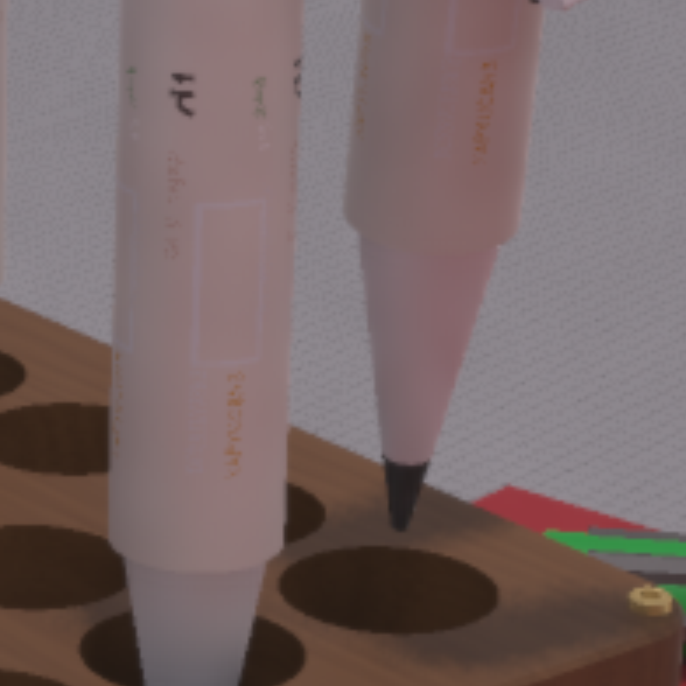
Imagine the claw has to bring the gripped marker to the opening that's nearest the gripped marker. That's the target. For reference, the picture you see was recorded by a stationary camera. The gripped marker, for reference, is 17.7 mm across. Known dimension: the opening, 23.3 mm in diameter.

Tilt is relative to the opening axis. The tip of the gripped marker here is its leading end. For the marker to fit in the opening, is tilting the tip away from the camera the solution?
No

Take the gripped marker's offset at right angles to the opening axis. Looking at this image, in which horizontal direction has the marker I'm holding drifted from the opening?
To the right.

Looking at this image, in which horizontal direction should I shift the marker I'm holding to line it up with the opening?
To the left.

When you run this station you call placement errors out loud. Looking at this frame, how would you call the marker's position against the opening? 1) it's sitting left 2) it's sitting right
2

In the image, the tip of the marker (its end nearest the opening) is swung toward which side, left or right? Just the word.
left

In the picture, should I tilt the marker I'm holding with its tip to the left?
No
